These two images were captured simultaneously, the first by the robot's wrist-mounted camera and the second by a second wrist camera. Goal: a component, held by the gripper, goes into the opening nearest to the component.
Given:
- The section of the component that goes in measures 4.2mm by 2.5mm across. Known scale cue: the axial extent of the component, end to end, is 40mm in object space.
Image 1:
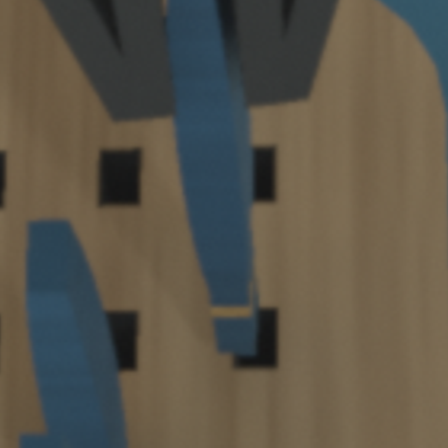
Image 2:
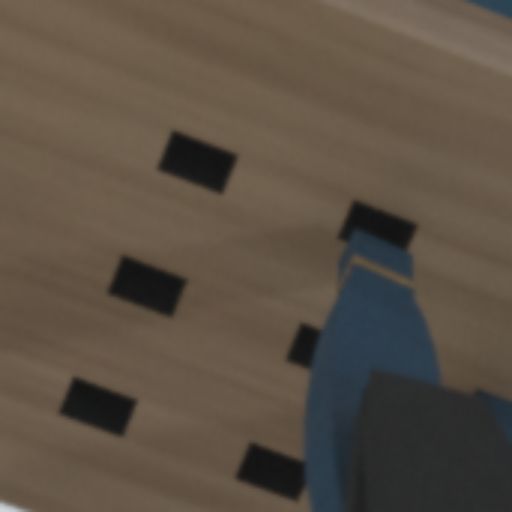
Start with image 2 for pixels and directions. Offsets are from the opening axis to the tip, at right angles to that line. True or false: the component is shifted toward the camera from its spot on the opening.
False
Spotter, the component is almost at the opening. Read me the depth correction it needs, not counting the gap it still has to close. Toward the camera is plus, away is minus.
+1.1 mm
